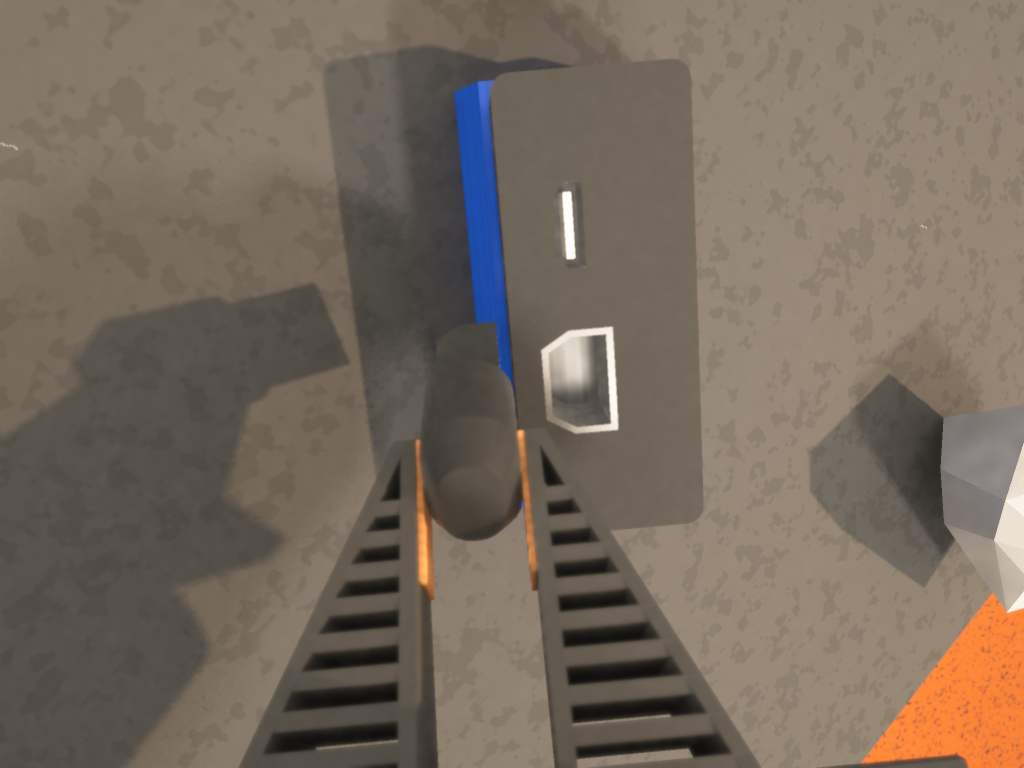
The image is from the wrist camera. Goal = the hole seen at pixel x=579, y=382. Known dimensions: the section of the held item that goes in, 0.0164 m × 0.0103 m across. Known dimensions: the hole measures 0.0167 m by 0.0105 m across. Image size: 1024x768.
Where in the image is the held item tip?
[470, 366]
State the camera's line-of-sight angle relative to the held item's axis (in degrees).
28°
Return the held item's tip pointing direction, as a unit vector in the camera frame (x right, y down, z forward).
[-0.05, -0.49, 0.87]
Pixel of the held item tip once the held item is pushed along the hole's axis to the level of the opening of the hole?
[470, 363]
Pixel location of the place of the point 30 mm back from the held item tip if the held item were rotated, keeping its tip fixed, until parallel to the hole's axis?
[467, 411]
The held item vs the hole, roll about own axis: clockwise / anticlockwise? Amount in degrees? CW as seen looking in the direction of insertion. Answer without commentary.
0°
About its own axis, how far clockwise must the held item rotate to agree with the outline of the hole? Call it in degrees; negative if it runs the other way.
0
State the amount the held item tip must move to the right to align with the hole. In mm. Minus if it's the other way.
20
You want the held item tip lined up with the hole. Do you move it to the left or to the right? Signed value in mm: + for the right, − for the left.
20
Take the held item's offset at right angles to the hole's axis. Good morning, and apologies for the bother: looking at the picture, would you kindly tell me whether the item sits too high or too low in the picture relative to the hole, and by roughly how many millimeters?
Too high, by 4 mm
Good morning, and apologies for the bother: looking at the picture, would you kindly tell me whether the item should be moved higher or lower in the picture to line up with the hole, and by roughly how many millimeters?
Lower, by 4 mm
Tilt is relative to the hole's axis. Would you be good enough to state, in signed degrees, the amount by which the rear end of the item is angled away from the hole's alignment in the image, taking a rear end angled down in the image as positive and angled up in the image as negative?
+16°
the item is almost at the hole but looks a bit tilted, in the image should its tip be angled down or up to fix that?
its tip should be angled down.
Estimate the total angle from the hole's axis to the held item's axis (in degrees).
16°
